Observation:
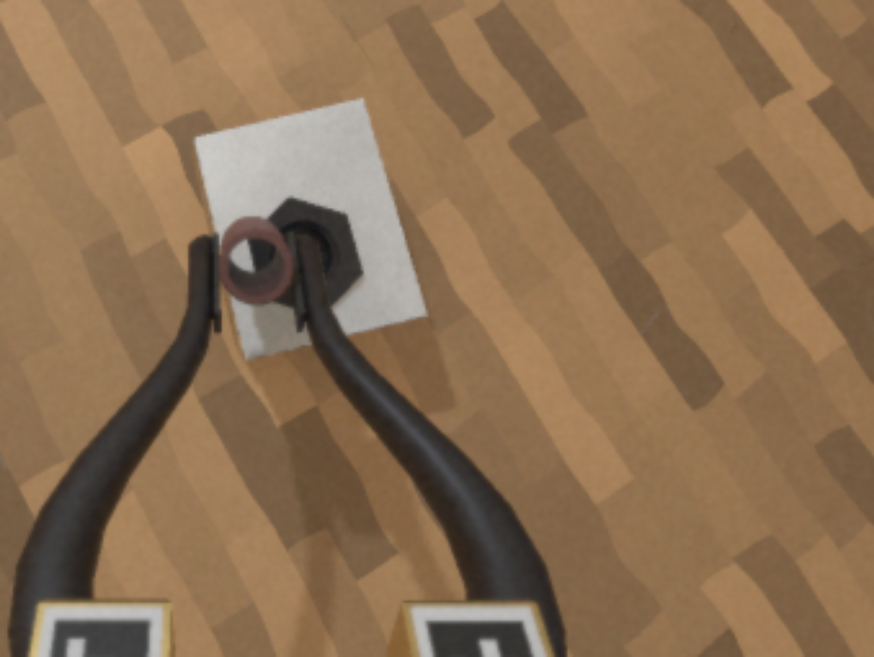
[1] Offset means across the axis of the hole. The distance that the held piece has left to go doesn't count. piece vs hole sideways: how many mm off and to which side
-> 14.7 mm, left
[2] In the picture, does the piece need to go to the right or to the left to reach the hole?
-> It needs to go to the right.
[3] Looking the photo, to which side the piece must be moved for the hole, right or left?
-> Right
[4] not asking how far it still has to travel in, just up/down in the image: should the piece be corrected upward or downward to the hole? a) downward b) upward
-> a
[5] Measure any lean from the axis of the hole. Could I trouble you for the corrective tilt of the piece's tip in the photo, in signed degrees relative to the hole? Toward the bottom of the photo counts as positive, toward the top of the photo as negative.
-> +8°
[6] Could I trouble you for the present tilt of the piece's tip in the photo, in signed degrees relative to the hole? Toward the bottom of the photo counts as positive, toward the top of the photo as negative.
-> -8°
